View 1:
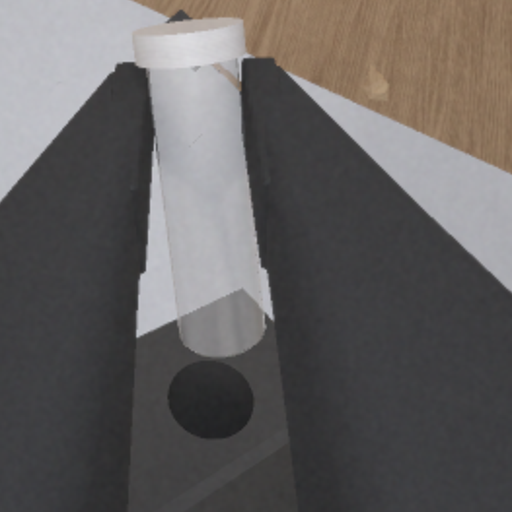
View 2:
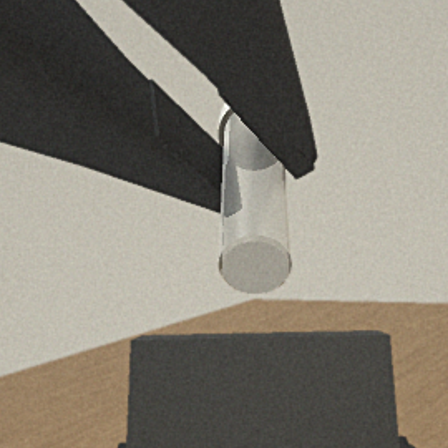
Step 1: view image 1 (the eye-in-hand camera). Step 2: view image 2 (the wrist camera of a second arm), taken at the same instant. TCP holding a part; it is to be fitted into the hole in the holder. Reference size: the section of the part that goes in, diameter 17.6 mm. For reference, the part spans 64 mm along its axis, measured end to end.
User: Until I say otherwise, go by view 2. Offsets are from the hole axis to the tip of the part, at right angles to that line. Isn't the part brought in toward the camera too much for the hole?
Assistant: Yes
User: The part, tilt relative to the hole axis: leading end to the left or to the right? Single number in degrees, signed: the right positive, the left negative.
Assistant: 0
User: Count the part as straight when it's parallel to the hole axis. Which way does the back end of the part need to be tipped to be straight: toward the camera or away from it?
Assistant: The back end needs to be tipped toward the camera.
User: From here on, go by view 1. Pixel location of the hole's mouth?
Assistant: (210, 397)
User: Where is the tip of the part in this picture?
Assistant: (222, 333)
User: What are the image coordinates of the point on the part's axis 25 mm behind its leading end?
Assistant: (209, 218)
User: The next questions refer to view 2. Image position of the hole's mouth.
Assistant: (257, 357)
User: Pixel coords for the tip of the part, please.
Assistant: (255, 269)
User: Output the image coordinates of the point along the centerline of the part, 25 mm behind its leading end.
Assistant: (254, 204)
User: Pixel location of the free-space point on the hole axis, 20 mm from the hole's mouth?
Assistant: (256, 279)
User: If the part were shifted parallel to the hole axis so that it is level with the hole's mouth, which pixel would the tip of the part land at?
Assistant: (256, 354)
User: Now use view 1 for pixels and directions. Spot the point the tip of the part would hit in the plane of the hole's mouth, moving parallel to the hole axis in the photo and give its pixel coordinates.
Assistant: (214, 404)
